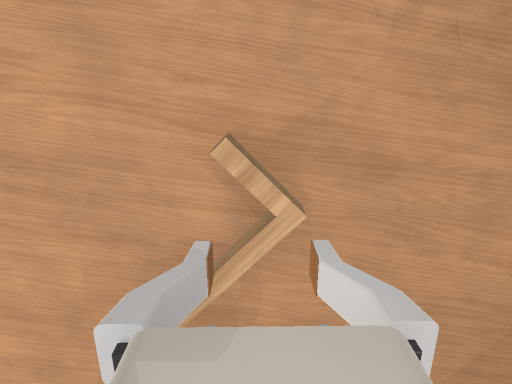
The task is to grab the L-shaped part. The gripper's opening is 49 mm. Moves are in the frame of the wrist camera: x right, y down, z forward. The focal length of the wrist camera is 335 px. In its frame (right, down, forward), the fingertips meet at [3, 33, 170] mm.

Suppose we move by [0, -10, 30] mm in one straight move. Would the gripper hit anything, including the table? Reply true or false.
false

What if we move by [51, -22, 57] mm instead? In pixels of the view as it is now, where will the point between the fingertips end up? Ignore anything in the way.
[335, 208]

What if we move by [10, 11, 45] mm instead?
[275, 261]

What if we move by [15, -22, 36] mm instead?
[285, 209]

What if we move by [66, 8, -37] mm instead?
[430, 295]

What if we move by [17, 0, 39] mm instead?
[288, 245]

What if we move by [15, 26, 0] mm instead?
[290, 310]

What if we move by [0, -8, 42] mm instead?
[260, 231]

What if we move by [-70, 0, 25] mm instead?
[140, 249]
